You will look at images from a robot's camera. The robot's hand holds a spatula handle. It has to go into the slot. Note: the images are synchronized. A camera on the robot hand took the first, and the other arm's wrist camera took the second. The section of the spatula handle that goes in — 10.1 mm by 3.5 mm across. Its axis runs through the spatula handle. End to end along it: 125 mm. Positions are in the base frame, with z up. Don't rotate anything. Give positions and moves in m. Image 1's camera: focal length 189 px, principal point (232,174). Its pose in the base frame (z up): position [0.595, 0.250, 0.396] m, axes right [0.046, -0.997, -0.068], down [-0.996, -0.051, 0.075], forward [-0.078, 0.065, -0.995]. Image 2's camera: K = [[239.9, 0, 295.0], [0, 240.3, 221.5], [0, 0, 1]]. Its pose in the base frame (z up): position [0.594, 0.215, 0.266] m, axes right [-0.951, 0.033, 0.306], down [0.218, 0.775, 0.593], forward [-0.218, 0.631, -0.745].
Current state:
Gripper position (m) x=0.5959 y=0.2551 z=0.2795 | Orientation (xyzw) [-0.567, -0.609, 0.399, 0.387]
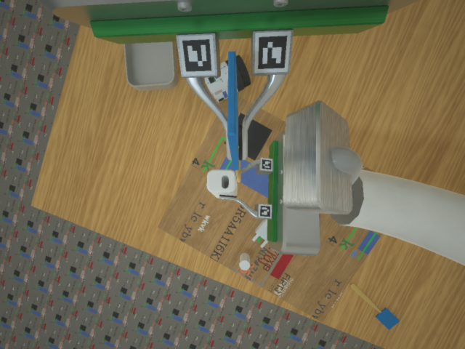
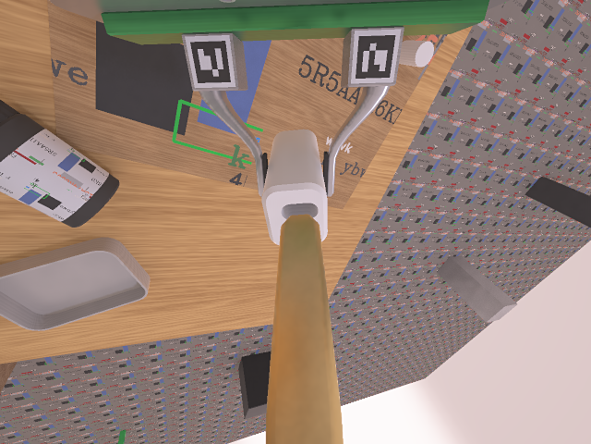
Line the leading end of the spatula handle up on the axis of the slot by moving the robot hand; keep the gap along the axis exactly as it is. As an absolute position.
x=0.5960 y=0.2705 z=0.2795
